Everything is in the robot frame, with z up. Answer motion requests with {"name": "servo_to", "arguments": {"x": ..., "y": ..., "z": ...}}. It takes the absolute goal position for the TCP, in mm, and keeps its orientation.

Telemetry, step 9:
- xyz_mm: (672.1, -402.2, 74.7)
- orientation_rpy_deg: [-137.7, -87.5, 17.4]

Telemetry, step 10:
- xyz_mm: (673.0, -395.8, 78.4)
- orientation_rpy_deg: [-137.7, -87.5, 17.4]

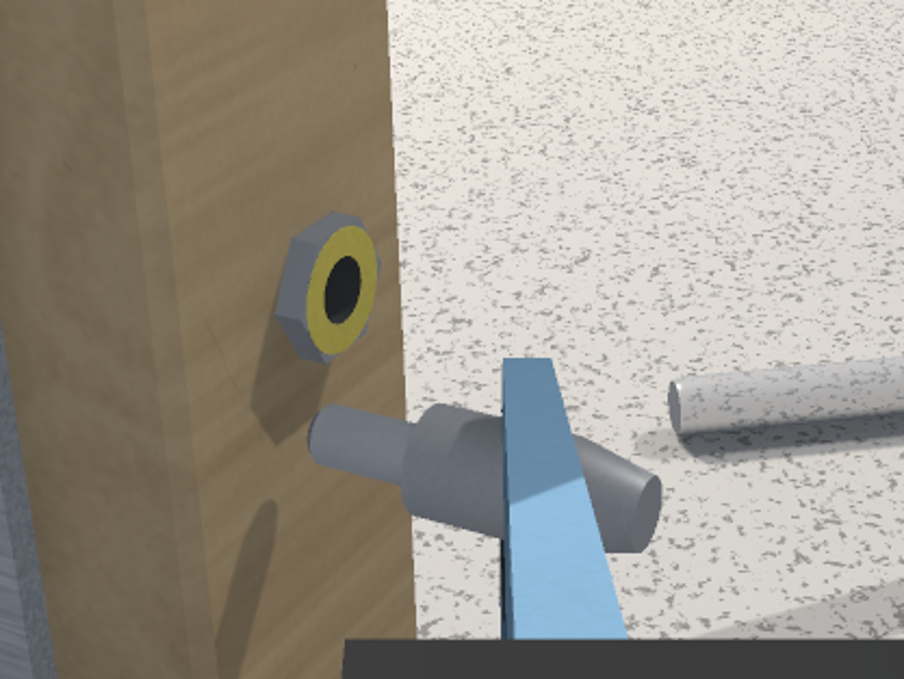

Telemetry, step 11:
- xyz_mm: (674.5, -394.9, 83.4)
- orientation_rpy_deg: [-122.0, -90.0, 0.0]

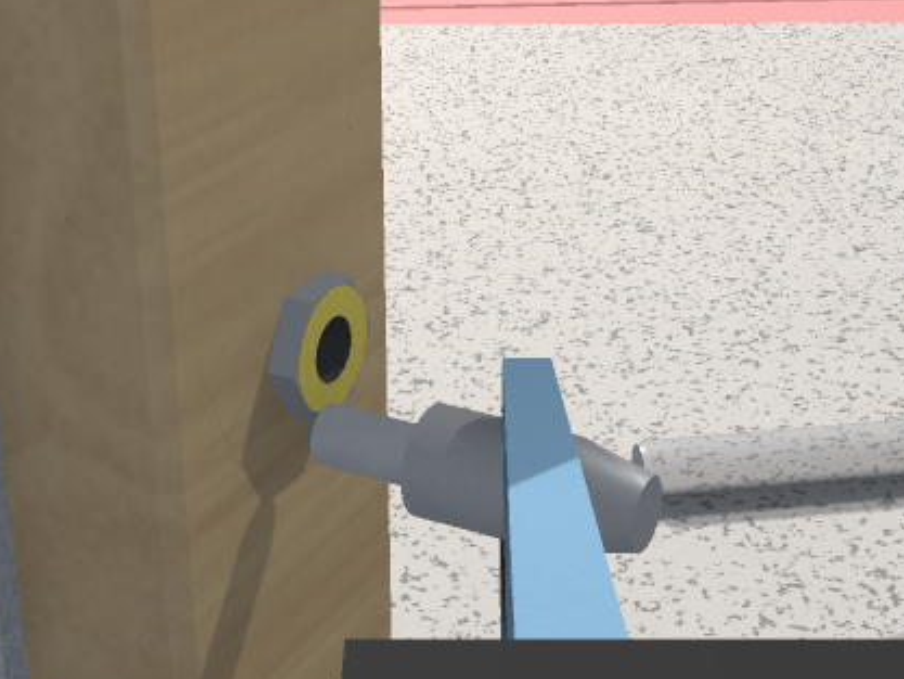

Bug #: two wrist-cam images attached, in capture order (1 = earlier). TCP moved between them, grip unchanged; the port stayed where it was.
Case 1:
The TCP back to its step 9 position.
{"name": "servo_to", "arguments": {"x": 672.1, "y": -402.2, "z": 74.7}}
